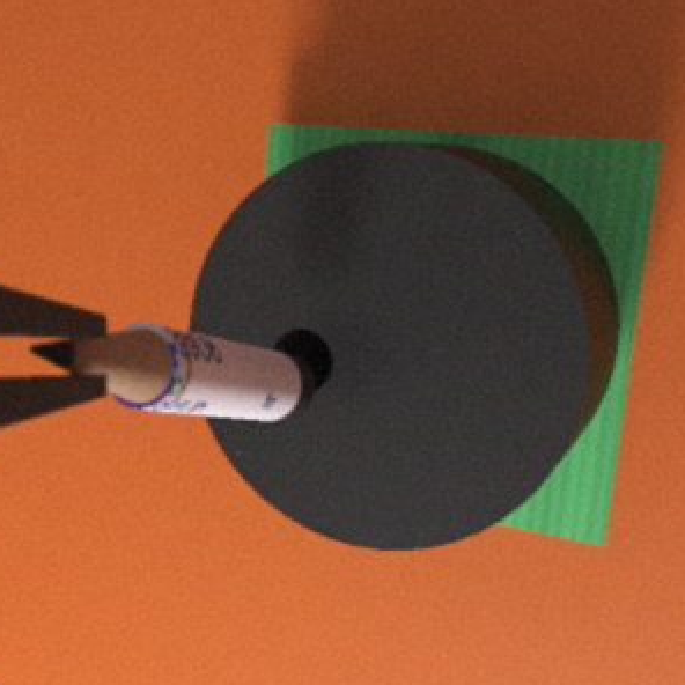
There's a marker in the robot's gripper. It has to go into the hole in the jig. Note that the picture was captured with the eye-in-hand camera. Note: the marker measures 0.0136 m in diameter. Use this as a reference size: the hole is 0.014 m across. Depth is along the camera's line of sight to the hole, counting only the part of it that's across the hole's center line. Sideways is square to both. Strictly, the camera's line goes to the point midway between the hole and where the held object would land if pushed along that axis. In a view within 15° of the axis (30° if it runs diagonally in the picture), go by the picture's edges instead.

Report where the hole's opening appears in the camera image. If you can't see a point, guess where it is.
(301, 360)

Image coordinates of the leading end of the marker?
(285, 387)

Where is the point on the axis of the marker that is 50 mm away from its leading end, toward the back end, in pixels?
(166, 369)

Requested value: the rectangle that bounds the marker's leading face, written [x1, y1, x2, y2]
[259, 359, 312, 416]

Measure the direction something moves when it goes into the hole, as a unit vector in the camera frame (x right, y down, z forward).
[0.49, -0.16, 0.86]

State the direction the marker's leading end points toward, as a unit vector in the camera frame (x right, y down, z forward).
[0.48, 0.07, 0.88]

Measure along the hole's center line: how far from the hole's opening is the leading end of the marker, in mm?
13 mm

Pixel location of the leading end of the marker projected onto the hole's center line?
(277, 370)

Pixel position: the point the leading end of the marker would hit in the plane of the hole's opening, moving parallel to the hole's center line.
(308, 377)

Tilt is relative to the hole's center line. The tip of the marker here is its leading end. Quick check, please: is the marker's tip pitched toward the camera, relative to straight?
No

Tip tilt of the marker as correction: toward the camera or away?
As correction, the tip should be tilted 6° toward the camera.

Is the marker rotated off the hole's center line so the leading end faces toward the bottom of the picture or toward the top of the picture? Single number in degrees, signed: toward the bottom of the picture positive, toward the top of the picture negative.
12
